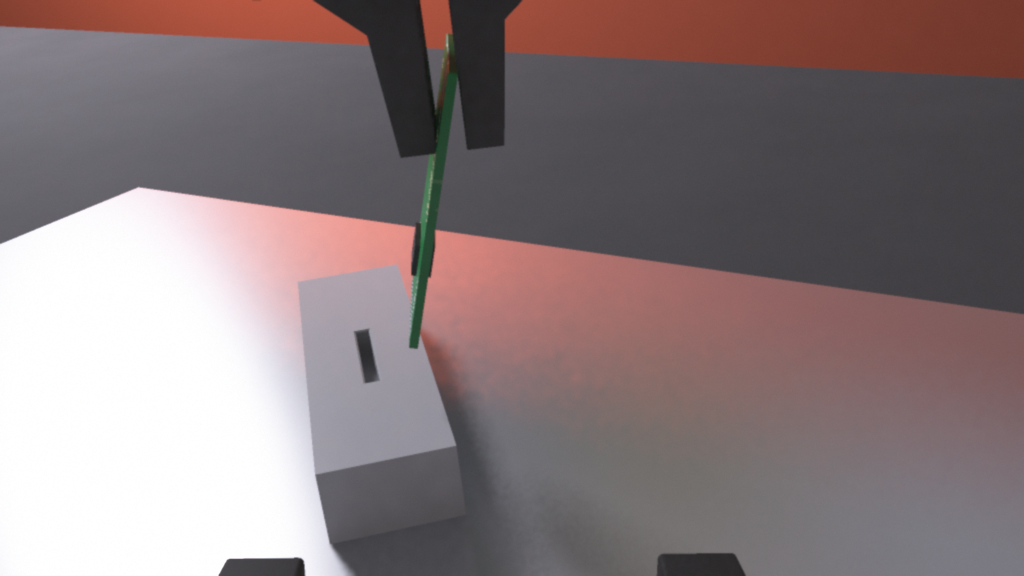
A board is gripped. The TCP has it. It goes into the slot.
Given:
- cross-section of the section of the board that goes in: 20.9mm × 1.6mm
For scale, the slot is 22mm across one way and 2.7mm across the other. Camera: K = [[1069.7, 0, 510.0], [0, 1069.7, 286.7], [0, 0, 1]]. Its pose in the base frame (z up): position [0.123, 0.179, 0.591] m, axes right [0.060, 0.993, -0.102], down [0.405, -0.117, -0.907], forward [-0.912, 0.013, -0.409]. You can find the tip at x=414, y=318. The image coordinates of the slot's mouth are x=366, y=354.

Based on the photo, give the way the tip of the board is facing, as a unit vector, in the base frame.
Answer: [-0.10, -0.26, -0.96]
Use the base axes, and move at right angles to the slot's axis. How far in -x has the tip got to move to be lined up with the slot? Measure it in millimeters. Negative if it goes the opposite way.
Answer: +4.3
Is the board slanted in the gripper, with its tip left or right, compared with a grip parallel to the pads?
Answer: Left
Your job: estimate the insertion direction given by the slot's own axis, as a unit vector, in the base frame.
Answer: [0.00, 0.00, -1.00]
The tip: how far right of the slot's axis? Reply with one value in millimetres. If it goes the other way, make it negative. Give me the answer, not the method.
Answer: +9.8
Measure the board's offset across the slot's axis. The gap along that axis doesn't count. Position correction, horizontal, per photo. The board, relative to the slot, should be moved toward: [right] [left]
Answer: Left
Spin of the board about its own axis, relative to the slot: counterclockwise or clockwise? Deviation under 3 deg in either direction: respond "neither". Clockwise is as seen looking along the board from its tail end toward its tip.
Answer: Clockwise
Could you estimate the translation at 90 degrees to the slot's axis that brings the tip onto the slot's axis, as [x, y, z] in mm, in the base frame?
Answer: [-4.3, -10.3, 0.0]
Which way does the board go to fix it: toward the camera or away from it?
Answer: Away from the camera, 5.5 mm.
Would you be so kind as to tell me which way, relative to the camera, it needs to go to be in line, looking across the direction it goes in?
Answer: Away from the camera
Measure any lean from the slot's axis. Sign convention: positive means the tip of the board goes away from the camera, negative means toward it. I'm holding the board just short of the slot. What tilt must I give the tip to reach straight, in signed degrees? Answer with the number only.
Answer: -8
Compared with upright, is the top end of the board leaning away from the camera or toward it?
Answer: toward
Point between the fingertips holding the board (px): x=450, y=127
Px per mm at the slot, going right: 5.3
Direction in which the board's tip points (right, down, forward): [-0.16, 0.86, 0.48]
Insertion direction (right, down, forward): [0.10, 0.91, 0.41]
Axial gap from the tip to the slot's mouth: 8.5 mm
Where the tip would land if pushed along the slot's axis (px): x=420, y=358
